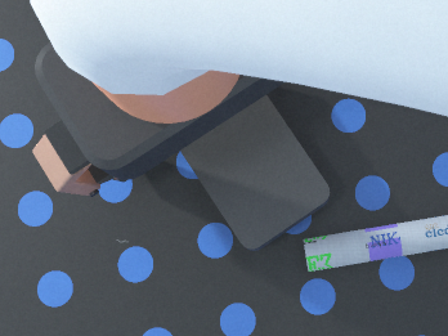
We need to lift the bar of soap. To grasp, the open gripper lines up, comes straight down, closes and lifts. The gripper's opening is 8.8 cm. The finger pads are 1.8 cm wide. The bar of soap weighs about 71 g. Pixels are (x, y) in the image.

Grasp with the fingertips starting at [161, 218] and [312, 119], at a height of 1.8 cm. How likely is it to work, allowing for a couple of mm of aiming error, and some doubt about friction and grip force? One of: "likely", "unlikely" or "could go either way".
likely
